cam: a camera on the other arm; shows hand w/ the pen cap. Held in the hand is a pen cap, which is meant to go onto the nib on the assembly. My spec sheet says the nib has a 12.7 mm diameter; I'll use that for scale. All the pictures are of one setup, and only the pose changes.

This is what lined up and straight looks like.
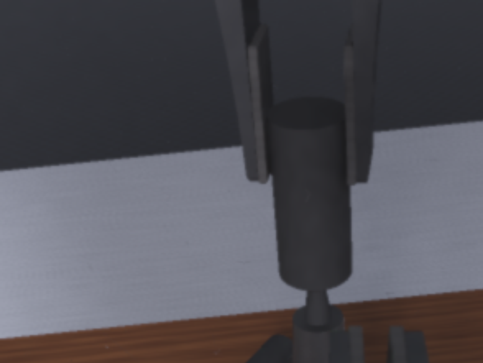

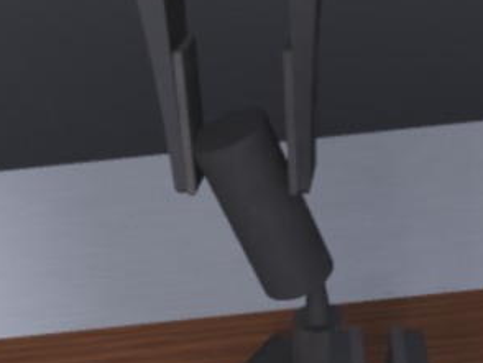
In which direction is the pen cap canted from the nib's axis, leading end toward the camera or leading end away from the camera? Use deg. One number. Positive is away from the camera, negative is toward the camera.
0
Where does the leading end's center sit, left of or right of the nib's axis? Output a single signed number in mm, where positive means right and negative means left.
-3.6
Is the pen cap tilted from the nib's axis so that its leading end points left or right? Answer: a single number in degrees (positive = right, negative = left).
19
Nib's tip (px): (316, 282)

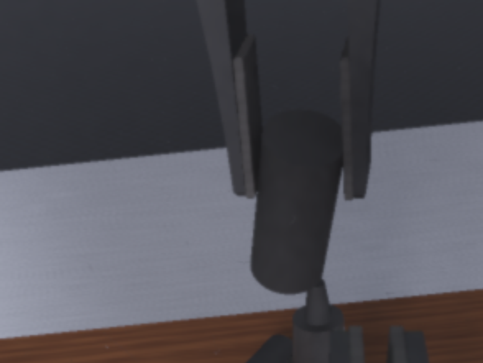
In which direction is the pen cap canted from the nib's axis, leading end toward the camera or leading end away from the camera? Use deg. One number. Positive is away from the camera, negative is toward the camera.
16
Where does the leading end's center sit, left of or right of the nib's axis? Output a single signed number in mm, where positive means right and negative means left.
-6.2
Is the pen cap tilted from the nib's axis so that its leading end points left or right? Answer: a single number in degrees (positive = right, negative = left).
-8
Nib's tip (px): (316, 282)

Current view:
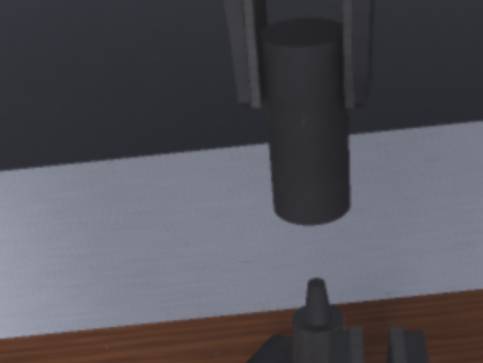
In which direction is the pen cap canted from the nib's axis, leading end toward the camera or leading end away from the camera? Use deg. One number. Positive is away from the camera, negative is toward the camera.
0
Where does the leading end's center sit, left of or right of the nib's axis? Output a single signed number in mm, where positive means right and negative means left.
-0.1
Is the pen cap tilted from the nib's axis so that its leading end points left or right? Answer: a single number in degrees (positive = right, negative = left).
0
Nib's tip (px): (316, 282)

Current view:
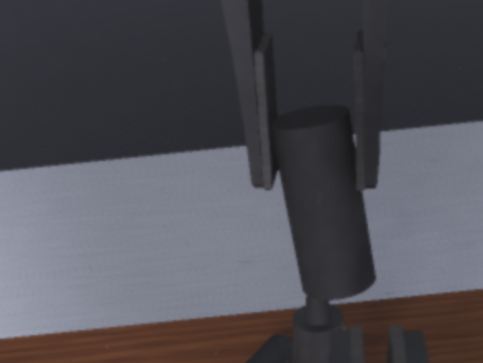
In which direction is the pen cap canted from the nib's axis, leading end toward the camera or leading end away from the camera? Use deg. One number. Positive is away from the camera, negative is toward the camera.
-9
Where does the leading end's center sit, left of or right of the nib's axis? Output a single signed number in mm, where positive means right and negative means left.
4.9
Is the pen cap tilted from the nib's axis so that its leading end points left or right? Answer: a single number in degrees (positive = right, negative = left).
7
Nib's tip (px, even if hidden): (316, 282)

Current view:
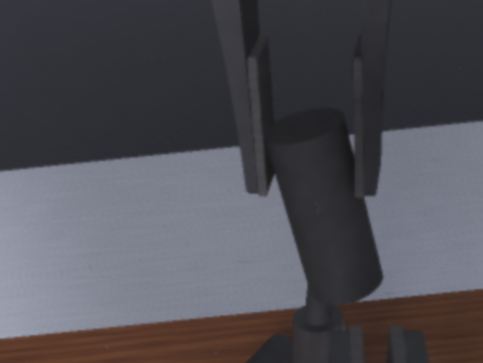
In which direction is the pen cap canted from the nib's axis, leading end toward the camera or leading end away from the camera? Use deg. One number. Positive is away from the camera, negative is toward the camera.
-2
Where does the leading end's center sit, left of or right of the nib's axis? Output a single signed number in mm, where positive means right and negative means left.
6.5
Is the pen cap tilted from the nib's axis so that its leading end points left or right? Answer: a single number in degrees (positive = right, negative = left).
12
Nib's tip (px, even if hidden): (316, 282)

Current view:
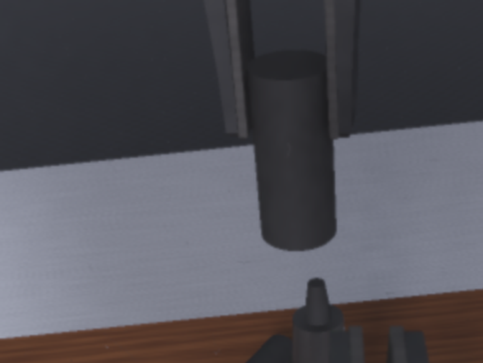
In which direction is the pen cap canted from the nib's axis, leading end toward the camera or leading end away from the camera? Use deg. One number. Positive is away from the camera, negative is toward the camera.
0
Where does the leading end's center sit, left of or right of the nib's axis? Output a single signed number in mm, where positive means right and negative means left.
-3.1
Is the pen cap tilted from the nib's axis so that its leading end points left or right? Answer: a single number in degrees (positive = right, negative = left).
0
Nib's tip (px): (316, 282)

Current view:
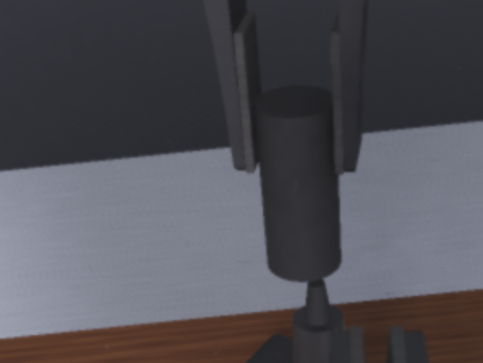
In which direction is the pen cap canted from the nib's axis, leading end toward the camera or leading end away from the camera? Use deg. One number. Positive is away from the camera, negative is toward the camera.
0
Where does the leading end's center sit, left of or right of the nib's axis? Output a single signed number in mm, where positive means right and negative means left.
-2.3
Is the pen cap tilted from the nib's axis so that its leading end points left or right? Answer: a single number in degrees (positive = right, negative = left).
0
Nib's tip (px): (316, 282)
